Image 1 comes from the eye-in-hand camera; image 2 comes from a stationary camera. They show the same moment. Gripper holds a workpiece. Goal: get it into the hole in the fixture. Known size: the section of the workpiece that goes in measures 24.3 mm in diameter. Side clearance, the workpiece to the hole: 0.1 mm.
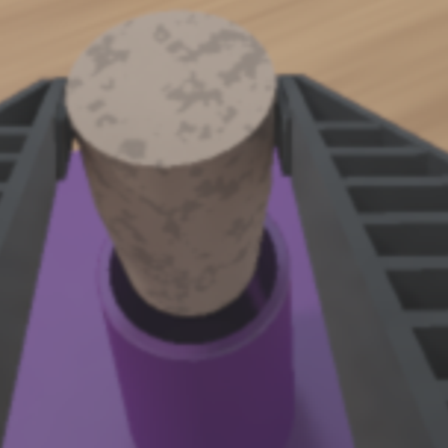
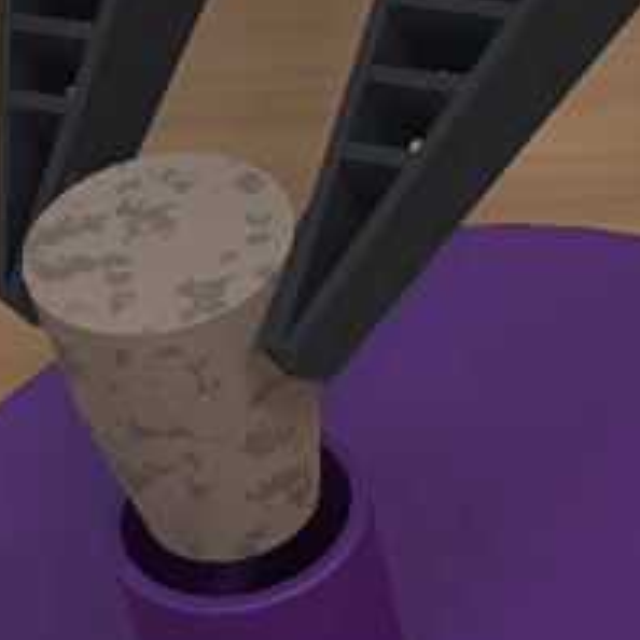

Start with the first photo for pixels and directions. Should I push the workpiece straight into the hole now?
Yes. It's lined up and straight, so push it straight in.
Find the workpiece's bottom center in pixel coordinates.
[191, 253]
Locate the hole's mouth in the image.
[192, 262]
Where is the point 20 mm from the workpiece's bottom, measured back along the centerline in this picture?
[179, 161]
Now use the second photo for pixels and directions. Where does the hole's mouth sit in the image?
[236, 509]
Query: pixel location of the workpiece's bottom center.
[232, 495]
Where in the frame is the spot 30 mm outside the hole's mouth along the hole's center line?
[175, 295]
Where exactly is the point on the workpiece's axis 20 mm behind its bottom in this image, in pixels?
[191, 355]
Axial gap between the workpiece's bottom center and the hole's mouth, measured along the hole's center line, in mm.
2 mm
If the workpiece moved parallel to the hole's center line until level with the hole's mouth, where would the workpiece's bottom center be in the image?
[236, 509]
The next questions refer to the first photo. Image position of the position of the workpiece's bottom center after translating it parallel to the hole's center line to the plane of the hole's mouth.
[192, 262]
